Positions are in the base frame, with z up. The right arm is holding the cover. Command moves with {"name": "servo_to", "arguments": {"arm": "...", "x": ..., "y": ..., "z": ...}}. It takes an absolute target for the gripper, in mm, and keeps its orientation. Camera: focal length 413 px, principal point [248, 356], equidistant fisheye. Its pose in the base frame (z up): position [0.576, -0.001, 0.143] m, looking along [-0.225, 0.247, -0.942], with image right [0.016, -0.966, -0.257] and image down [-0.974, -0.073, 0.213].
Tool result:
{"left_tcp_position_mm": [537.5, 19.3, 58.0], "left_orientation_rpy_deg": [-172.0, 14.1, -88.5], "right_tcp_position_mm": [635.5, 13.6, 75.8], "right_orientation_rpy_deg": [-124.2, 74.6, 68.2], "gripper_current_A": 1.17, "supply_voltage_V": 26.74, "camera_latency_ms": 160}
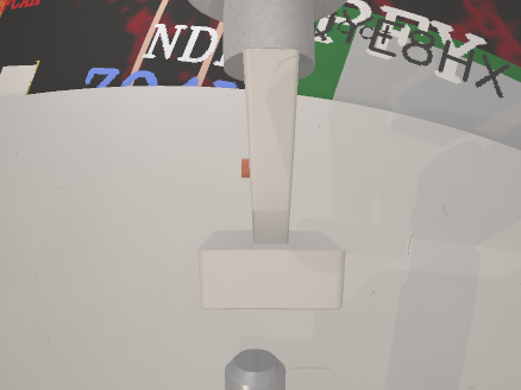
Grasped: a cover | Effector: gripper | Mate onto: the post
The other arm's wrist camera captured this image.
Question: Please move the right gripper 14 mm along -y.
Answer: {"name": "servo_to", "arguments": {"arm": "right", "x": 635.5, "y": -0.4, "z": 75.8}}
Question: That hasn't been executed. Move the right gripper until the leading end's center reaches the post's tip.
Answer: {"name": "servo_to", "arguments": {"arm": "right", "x": 620.6, "y": 16.4, "z": 74.7}}
